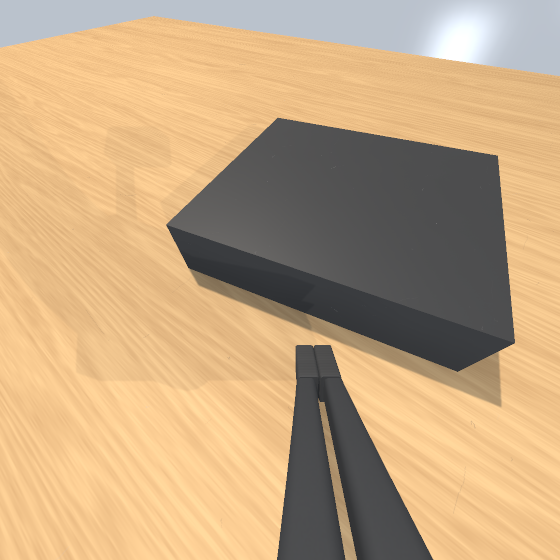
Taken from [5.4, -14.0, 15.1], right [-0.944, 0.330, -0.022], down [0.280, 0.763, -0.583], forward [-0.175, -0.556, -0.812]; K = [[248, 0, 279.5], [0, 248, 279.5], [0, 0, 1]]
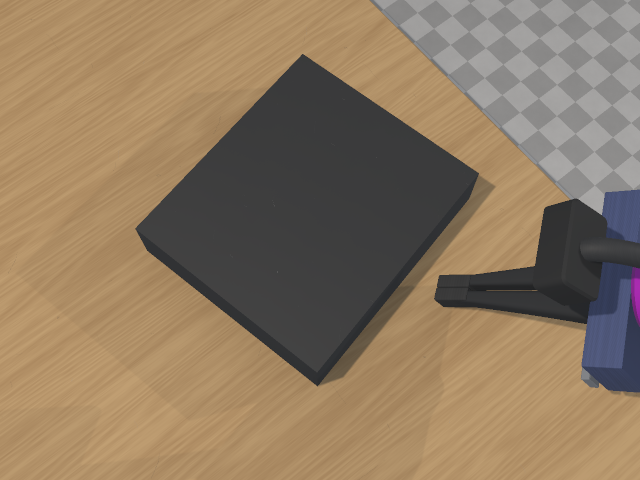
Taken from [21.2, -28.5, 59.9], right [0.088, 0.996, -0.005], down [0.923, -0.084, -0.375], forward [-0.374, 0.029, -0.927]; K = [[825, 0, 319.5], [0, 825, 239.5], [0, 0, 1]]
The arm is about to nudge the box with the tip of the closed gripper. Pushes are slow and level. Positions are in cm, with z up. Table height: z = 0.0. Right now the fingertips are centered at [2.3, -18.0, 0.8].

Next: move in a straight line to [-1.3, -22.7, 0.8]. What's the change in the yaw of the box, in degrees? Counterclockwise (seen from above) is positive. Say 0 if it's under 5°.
0
